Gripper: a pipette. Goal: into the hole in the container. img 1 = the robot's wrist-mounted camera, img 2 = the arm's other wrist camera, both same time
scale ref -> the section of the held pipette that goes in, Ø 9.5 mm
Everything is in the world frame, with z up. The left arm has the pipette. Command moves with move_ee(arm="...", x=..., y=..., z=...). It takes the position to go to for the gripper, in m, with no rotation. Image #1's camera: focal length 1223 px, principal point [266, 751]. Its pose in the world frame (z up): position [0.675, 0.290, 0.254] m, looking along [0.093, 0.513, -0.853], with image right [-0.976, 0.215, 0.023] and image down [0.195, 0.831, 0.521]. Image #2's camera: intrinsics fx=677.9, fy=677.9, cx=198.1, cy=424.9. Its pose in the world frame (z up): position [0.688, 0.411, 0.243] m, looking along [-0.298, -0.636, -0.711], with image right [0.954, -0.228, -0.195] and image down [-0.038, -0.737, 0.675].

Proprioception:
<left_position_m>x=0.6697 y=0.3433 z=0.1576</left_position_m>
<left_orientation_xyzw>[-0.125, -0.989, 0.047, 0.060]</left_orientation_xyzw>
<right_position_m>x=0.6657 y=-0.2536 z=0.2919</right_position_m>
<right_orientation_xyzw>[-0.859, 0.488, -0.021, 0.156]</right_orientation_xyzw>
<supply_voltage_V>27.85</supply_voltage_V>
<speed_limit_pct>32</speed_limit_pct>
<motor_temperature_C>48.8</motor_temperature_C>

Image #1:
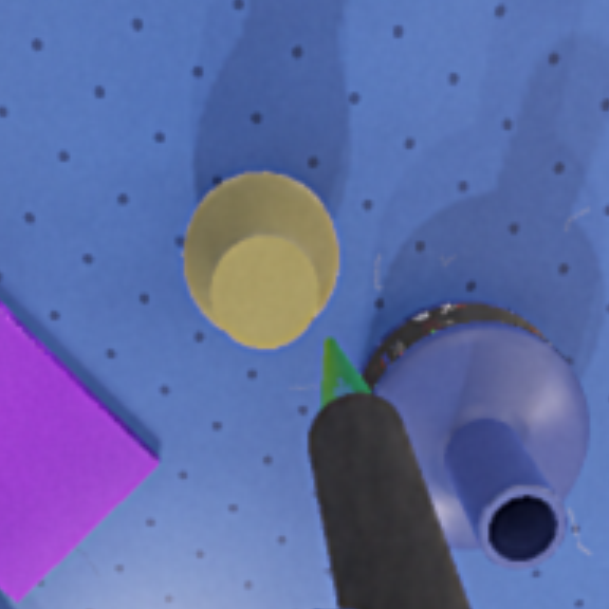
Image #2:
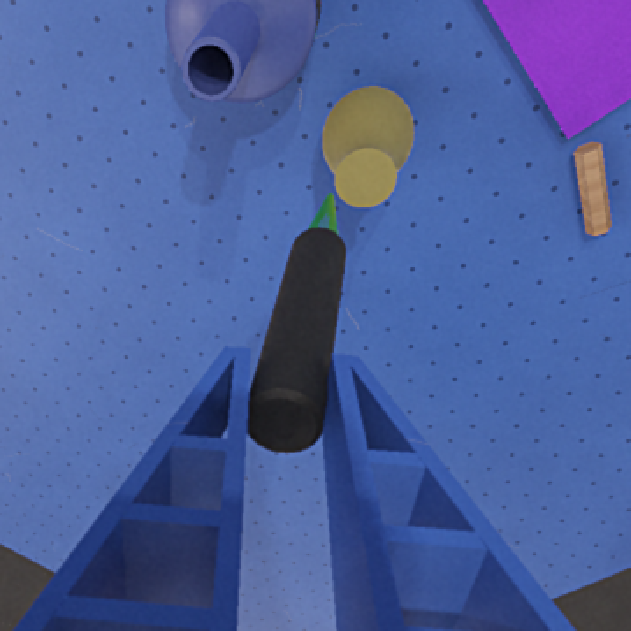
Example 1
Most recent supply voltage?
27.85 V

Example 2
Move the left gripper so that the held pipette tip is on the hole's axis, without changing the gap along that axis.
move_ee(arm="left", x=0.6448, y=0.3788, z=0.1576)
